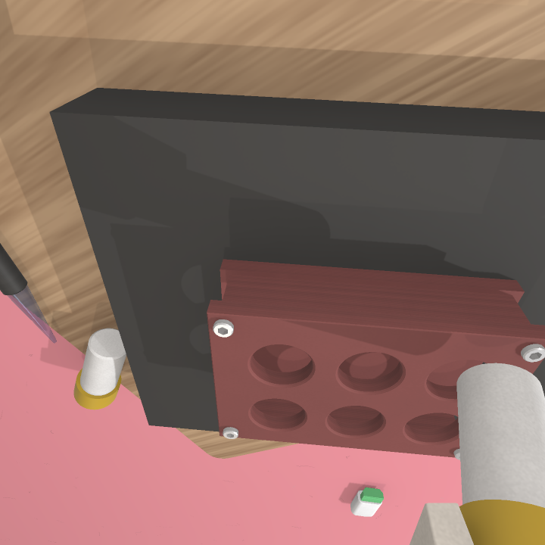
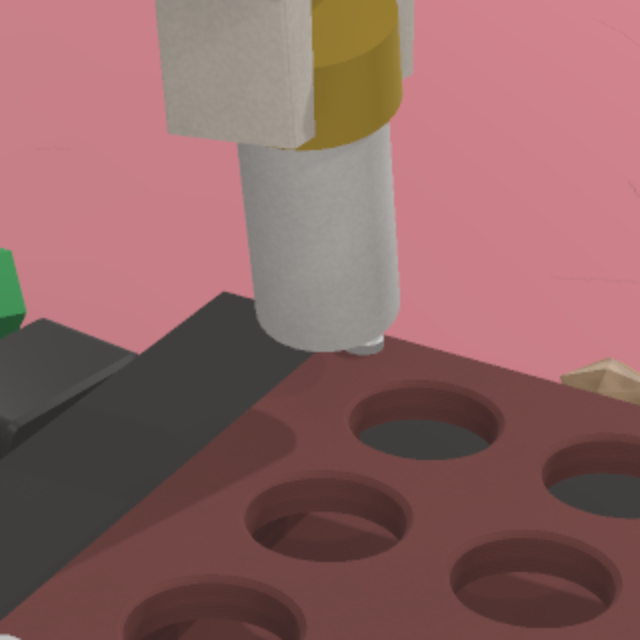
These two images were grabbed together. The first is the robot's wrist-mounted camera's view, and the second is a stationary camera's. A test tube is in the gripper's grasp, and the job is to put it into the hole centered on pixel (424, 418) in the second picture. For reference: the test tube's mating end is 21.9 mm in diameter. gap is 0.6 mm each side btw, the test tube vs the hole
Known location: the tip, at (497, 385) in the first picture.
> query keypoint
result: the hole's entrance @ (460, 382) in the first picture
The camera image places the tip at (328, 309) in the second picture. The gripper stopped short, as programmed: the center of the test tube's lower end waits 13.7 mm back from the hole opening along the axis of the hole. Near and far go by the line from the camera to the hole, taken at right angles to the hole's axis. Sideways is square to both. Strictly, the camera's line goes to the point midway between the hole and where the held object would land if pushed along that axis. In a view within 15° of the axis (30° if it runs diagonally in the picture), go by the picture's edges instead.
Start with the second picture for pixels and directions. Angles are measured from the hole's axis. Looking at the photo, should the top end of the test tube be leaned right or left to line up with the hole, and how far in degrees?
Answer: Right, 5°

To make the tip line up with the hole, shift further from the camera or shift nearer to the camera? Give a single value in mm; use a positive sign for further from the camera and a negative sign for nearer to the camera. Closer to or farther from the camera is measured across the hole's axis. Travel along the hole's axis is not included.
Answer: -8

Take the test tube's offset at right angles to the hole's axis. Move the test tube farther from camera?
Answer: No

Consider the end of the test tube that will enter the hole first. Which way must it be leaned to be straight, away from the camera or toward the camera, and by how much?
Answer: Toward the camera, 13°

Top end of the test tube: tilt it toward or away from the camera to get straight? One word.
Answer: away

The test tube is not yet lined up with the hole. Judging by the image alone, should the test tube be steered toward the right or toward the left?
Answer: Toward the right

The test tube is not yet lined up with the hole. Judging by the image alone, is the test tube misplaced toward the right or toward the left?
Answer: Toward the left
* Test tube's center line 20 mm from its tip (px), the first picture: (506, 448)
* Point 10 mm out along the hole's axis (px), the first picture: (470, 407)
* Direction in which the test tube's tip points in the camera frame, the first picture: [0.33, -0.58, 0.74]
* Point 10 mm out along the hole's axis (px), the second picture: (428, 361)
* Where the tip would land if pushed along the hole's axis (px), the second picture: (325, 388)
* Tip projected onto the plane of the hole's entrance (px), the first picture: (480, 350)
